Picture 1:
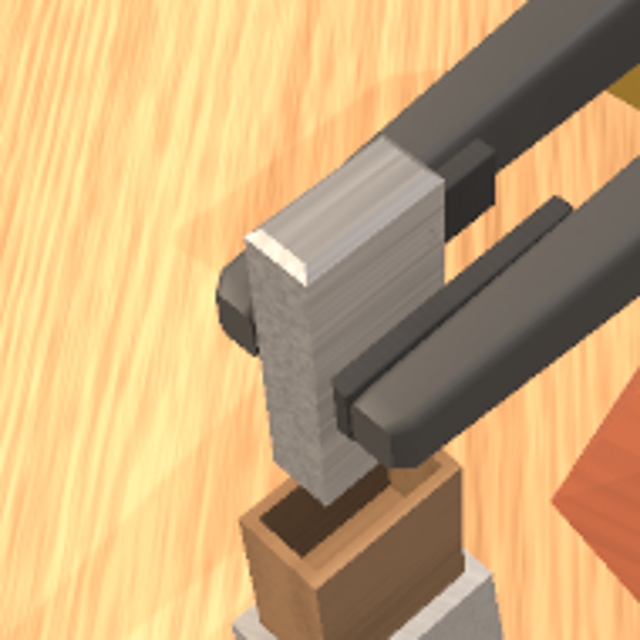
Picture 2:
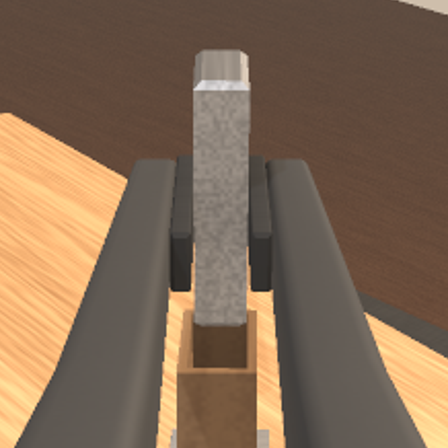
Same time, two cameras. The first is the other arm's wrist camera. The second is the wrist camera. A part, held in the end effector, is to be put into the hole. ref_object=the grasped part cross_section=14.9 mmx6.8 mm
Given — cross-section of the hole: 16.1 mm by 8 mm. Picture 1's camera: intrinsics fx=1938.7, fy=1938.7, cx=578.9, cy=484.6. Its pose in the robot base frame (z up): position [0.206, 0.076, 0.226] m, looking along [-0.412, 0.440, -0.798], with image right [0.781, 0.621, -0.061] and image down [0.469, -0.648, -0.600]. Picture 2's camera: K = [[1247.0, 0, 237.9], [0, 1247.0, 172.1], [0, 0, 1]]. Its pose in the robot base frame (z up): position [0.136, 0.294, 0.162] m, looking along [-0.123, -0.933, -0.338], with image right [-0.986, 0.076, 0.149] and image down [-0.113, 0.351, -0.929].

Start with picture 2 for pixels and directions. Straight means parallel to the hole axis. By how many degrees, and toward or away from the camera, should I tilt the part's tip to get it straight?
2 degrees, toward the camera.

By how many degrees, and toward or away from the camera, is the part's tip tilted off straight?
2 degrees, away from the camera.

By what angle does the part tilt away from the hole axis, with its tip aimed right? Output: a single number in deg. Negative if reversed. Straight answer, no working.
0

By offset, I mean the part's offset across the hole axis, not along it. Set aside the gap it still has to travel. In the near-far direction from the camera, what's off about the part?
It's too near the camera.
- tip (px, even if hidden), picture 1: (360, 440)
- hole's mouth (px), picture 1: (351, 492)
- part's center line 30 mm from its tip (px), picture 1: (347, 226)
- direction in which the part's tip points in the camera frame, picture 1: [-0.06, 0.54, 0.84]
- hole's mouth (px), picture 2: (218, 339)
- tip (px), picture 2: (220, 302)
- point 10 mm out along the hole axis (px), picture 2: (218, 273)
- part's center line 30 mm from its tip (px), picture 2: (221, 88)
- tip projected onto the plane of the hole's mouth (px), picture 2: (220, 346)
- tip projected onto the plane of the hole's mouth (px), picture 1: (364, 478)
